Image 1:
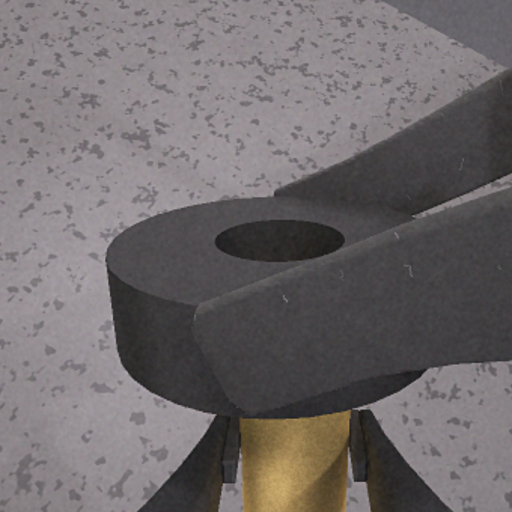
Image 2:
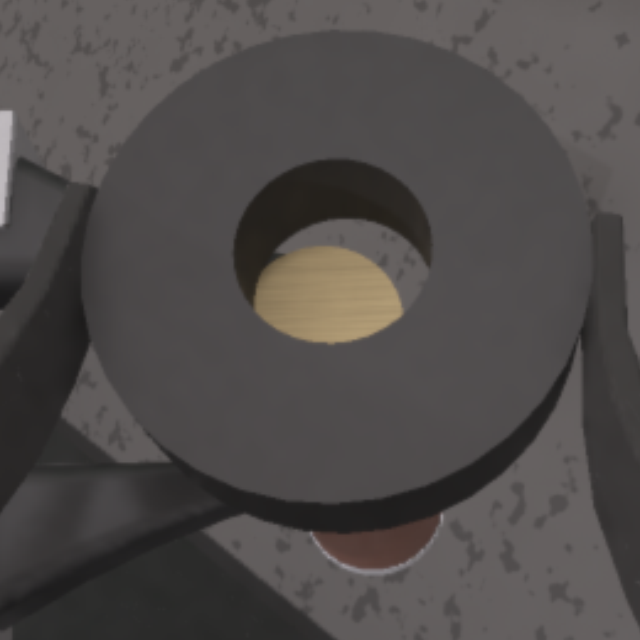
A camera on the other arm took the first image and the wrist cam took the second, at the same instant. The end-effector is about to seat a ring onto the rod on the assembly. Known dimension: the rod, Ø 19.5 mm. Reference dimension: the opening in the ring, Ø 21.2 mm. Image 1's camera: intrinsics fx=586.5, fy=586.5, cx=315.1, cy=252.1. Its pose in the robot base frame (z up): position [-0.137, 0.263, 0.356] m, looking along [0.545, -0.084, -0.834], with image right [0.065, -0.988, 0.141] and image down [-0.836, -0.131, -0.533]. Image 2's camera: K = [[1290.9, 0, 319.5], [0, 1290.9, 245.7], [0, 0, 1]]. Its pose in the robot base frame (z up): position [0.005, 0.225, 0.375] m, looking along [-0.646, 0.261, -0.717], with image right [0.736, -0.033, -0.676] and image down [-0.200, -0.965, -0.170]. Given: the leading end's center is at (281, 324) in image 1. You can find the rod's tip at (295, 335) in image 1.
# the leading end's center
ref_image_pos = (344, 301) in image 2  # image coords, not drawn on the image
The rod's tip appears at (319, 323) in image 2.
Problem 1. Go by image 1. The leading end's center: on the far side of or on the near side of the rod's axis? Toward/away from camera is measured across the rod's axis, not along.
Far side
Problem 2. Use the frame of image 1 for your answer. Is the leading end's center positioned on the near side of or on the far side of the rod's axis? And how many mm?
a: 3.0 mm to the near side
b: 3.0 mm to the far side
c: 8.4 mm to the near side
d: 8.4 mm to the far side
b
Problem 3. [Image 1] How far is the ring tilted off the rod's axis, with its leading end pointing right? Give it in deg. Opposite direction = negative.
+1
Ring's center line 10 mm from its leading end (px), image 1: (280, 271)
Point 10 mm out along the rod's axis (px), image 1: (295, 280)
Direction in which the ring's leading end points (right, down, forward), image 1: [0.00, 0.94, 0.34]
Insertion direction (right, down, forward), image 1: [-0.02, 0.94, 0.35]
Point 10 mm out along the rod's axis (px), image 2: (310, 292)
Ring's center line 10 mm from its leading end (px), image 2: (336, 268)
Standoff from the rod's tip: 0.5 mm
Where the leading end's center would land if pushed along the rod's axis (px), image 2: (344, 302)
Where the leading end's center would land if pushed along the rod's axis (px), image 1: (281, 327)
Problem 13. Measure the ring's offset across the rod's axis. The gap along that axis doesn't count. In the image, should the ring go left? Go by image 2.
Yes
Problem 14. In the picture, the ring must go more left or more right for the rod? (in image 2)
More left
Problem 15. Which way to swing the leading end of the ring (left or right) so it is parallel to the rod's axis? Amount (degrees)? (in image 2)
0 degrees
